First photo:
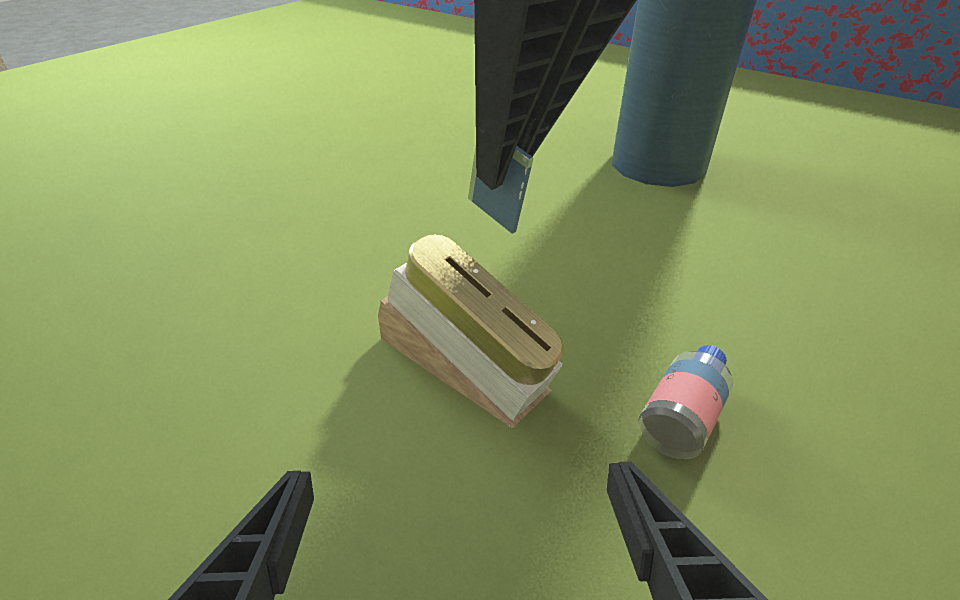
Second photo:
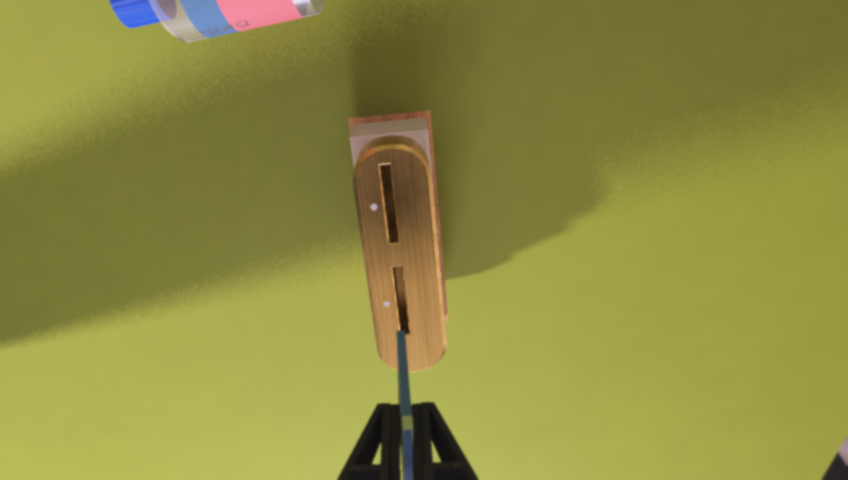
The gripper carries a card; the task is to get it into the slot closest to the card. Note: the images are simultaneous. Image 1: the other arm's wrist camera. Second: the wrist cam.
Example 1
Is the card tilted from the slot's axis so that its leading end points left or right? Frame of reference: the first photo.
Right

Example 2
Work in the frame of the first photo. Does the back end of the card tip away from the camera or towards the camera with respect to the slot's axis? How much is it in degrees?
Away, 2°

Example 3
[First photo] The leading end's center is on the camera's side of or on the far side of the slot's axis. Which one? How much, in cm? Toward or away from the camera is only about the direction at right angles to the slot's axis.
Camera's side, 0.01 cm

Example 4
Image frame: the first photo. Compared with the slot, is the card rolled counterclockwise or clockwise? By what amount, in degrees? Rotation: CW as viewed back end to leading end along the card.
Clockwise, 5°

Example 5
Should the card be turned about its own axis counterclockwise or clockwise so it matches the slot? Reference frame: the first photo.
Counterclockwise

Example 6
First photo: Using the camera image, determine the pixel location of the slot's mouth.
(468, 276)

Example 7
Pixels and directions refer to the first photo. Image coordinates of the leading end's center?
(491, 215)

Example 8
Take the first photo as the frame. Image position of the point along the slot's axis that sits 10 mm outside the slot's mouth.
(474, 260)

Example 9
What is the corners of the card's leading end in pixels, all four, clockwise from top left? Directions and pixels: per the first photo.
(467, 199), (471, 197), (516, 232), (512, 234)

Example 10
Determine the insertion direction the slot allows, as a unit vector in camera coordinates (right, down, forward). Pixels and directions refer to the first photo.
[-0.24, 0.60, 0.76]

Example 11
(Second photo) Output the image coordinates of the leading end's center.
(401, 366)

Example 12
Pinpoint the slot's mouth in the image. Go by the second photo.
(401, 301)

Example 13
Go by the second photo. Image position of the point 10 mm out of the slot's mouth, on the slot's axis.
(401, 317)

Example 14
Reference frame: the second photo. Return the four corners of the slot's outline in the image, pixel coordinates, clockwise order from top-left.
(392, 267), (401, 266), (409, 334), (400, 335)

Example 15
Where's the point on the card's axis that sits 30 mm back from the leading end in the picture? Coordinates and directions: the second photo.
(407, 461)

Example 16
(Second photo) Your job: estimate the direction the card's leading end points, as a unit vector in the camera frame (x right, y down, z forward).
[-0.08, -0.49, 0.87]

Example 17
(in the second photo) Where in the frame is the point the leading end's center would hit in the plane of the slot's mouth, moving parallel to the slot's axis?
(400, 300)

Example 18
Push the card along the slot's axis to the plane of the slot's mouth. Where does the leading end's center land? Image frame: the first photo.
(469, 276)
